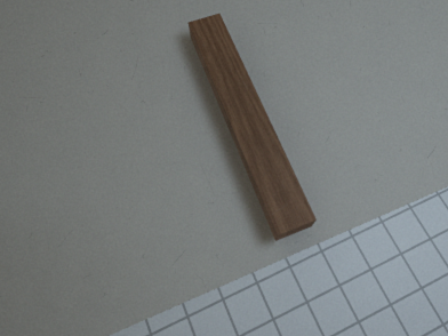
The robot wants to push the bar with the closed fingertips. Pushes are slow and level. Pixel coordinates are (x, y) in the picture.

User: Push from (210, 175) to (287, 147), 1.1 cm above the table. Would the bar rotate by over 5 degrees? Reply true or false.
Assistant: true
